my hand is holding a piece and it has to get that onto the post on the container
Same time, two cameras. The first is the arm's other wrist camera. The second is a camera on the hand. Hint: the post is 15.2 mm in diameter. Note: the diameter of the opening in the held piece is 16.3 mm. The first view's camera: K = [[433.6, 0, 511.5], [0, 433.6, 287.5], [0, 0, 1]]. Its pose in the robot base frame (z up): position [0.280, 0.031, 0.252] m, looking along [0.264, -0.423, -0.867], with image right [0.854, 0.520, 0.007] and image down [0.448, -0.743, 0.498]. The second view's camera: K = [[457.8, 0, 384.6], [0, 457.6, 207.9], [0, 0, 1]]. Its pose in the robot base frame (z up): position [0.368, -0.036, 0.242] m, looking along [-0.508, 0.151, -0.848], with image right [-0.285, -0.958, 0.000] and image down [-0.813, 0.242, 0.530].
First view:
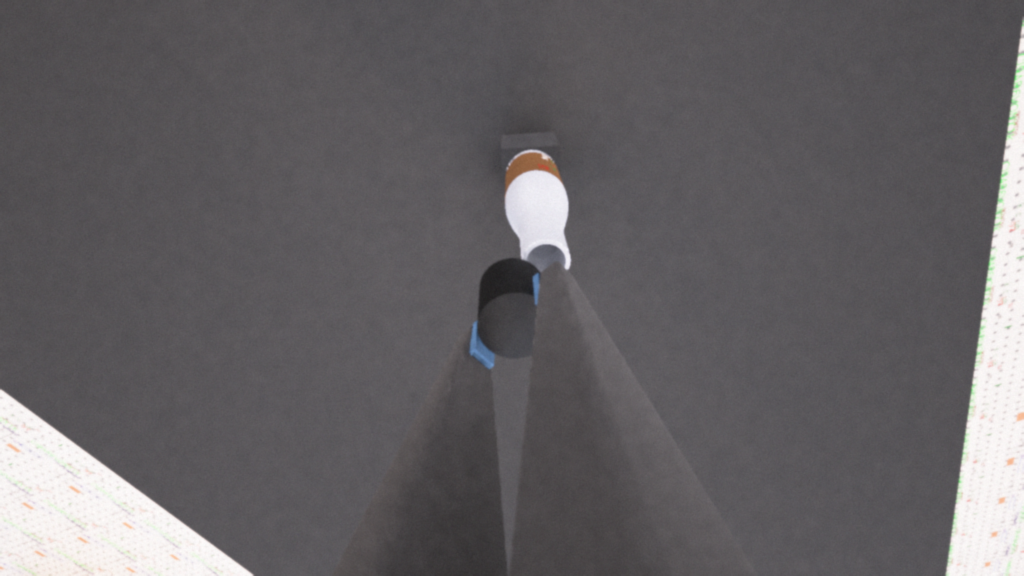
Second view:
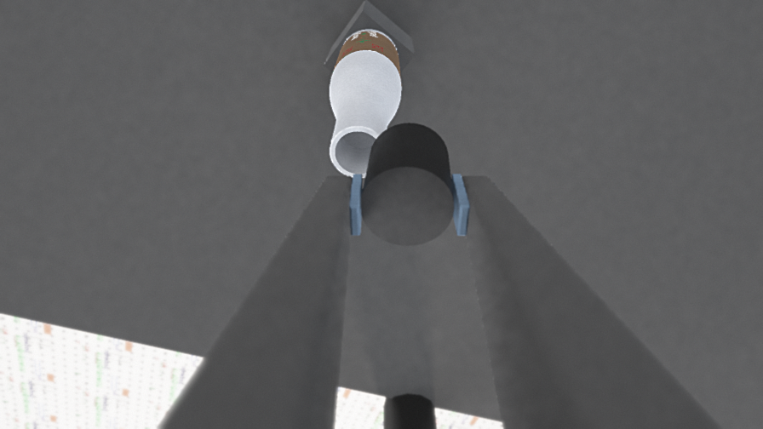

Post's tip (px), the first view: (546, 262)
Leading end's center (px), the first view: (512, 287)
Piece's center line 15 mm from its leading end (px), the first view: (514, 311)
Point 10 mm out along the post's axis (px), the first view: (548, 277)
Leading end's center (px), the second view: (409, 159)
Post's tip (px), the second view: (358, 153)
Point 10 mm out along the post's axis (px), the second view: (356, 170)
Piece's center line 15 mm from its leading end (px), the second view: (407, 188)
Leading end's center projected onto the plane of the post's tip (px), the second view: (408, 156)
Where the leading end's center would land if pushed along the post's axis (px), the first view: (512, 285)
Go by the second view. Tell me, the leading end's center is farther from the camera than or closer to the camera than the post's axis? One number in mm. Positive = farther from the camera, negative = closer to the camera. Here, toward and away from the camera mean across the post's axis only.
+0.9
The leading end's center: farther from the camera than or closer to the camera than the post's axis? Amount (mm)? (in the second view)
0.9 mm farther
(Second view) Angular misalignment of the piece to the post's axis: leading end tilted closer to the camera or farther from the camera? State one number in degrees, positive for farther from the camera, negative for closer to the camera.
-1.3
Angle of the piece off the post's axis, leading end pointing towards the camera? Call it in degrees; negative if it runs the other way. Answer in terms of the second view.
+1.3
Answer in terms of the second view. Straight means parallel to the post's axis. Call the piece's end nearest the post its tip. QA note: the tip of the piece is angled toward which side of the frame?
Right
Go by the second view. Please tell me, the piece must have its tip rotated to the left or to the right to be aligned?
To the left.
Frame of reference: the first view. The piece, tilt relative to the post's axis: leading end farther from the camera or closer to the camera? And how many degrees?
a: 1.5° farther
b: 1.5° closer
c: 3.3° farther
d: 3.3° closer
c
